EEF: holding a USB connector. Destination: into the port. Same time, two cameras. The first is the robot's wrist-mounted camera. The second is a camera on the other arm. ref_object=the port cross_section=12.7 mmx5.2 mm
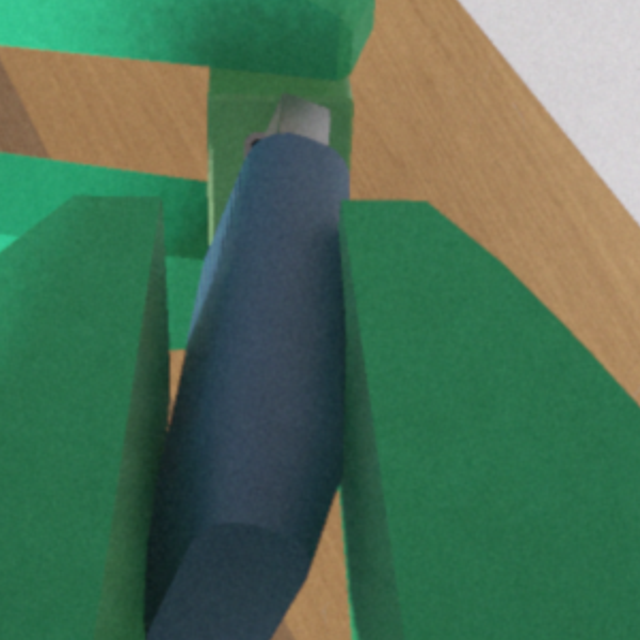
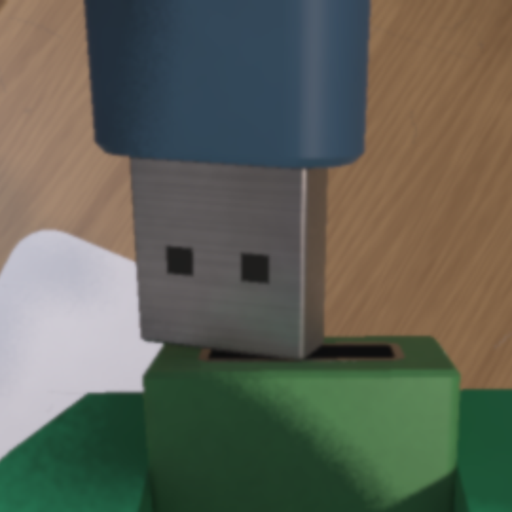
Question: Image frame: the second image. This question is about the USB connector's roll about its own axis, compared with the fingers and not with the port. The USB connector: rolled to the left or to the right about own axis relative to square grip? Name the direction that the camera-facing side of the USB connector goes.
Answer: Left
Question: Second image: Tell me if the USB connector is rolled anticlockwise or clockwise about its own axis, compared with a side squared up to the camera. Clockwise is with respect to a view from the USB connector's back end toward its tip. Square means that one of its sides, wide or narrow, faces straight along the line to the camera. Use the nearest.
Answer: Clockwise
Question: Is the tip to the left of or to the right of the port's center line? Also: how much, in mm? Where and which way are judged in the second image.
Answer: 4.8 mm left
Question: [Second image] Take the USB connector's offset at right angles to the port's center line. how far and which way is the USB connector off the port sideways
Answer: 4.8 mm left
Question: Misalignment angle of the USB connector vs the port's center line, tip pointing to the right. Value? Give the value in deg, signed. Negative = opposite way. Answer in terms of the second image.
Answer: -1
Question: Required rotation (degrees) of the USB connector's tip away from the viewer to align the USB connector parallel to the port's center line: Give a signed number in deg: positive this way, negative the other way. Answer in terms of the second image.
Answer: -5
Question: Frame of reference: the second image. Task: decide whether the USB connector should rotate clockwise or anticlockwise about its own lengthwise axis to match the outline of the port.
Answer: Anticlockwise
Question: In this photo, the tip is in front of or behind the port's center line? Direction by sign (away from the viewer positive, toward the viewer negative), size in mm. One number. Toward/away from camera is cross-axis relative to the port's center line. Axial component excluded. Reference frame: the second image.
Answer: 0.4
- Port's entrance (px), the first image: (278, 202)
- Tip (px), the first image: (282, 157)
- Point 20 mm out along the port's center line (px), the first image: (283, 322)
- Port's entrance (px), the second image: (301, 352)
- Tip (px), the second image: (232, 343)
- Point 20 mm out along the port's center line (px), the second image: (297, 24)
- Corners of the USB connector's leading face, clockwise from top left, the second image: (138, 341), (168, 326), (324, 345), (303, 361)
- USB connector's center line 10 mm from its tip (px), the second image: (229, 190)
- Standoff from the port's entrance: 0.6 mm
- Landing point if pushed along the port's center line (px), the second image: (232, 352)
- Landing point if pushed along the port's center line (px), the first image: (282, 154)
